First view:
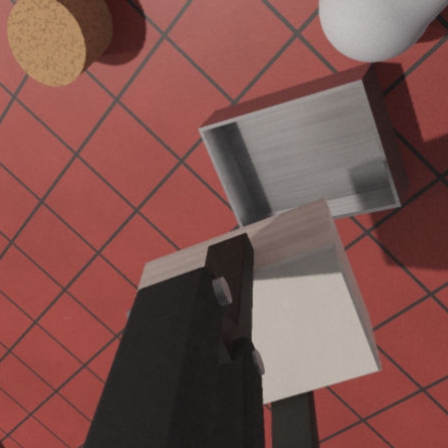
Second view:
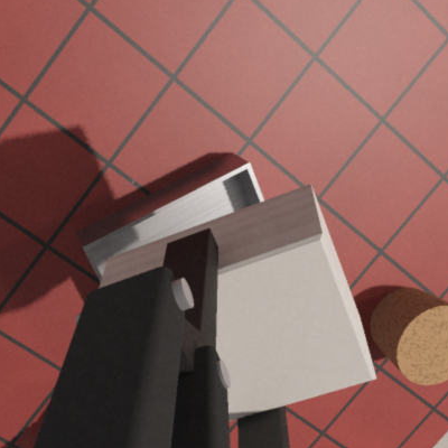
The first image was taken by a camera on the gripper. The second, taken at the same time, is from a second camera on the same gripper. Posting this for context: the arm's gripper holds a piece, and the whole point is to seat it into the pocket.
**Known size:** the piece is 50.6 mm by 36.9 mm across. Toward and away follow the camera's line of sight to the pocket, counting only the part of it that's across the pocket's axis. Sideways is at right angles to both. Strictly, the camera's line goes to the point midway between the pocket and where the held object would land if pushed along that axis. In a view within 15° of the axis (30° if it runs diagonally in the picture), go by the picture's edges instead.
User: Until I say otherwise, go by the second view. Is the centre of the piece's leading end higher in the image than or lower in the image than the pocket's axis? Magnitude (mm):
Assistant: 11.6 mm higher
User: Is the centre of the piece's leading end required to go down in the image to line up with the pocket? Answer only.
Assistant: yes
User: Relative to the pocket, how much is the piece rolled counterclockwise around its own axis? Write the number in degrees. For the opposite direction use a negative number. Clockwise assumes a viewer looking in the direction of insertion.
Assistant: 1
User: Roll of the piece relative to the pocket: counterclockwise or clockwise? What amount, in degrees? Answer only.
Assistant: 1° counterclockwise
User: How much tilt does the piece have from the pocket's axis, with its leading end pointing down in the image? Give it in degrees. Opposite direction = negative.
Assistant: -8
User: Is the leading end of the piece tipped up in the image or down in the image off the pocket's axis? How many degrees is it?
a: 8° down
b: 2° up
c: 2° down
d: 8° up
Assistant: d
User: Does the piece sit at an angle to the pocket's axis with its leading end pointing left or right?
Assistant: right
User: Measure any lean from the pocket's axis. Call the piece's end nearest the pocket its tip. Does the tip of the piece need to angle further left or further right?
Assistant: Further left
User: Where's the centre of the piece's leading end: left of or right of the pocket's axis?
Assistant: left
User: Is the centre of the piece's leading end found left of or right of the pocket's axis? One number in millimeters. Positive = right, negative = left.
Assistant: -4.5
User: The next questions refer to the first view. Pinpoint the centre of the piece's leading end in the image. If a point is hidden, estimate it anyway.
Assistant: (257, 287)
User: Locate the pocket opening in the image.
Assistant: (296, 166)
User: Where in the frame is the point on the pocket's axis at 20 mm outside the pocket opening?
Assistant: (277, 195)
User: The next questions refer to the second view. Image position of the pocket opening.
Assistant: (192, 263)
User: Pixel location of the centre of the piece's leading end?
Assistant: (233, 285)
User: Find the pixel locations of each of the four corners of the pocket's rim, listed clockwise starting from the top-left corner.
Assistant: (88, 248), (247, 168), (289, 277), (140, 353)
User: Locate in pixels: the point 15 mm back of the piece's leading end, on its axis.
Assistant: (234, 317)
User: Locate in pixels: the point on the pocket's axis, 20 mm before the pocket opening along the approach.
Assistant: (212, 286)
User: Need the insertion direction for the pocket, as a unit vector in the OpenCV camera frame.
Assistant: [-0.21, -0.37, 0.90]
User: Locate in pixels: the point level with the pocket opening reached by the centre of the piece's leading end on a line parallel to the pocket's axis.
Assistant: (178, 227)
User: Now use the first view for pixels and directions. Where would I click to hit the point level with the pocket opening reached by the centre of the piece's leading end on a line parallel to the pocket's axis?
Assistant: (307, 201)
